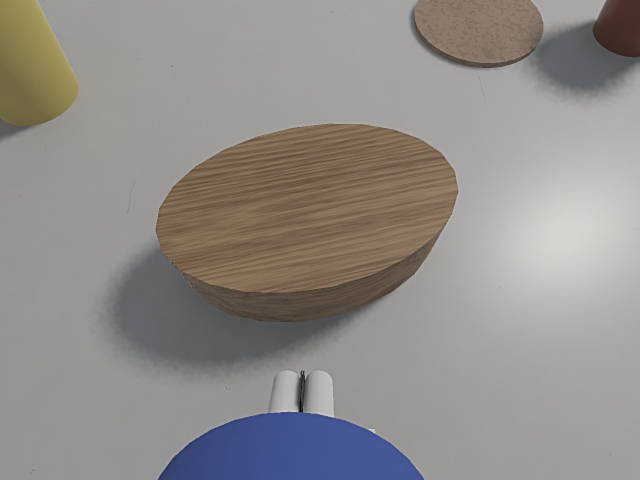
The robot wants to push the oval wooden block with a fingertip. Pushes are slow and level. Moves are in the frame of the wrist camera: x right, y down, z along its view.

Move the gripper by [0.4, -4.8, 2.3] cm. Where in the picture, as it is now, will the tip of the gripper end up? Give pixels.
[313, 256]

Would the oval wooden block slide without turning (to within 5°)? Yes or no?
Yes

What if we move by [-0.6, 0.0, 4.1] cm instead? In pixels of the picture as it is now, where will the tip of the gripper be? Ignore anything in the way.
[294, 358]
